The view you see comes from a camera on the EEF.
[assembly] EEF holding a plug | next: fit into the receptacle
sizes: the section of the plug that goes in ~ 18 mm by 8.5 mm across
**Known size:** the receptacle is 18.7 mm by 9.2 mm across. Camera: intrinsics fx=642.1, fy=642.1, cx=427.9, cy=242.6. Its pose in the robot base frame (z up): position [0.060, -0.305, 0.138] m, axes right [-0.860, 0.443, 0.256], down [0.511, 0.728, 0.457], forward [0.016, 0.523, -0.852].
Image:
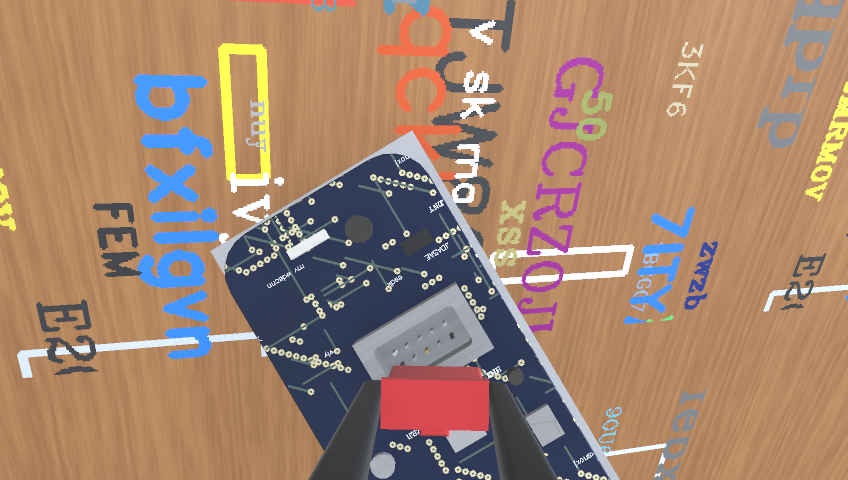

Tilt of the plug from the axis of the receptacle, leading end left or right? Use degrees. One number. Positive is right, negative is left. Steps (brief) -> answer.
Leading end at (435, 386)
10 mm back along its center line: (435, 399)
If it were straight, that would be at (435, 399)
The difference has a component of 0.4 px left
At about 5.36 px/mm, that's 0.4 / 5.36 = 0.1 mm
Its tail end leans asin(0.1 / 10) = 1° that way, so its leading end points right
Final answer: 1
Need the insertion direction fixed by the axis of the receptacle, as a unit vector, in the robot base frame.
[0.00, 0.53, -0.85]
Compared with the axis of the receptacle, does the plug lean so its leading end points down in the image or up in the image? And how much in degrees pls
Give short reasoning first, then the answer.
Leading end at (435, 386)
10 mm back along its center line: (435, 399)
If it were straight, that would be at (435, 399)
The difference has a component of 0.2 px down in the image
At about 5.36 px/mm, that's 0.2 / 5.36 = 0.0 mm
Its tail end leans asin(0.0 / 10) = 0° that way
Final answer: 0°
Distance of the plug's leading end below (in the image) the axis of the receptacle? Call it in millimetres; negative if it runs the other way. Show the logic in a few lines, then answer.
Leading end at (435, 386), receptacle at (423, 346)
Gap along the axis ≈ 0.2 mm
Pushed straight in, it lands at (435, 386)
Its miss has a component of 39.6 px down in the image
Scale that way ≈ 4.94 px/mm
Offset = 39.6 / 4.94 = 8.0 mm
Final answer: 8.0
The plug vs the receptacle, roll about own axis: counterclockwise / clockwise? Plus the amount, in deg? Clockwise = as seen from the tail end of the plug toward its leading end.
31° clockwise
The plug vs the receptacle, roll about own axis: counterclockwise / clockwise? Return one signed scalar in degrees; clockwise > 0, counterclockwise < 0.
31
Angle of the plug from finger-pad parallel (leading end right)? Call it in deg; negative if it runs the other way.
1
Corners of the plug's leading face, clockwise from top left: (391, 365), (480, 366), (480, 408), (390, 407)
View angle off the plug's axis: 13°
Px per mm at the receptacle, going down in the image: 4.9
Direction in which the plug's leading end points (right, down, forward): [0.02, -0.01, 1.00]
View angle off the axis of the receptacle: 10°
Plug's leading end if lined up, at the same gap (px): (423, 347)
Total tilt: 1°
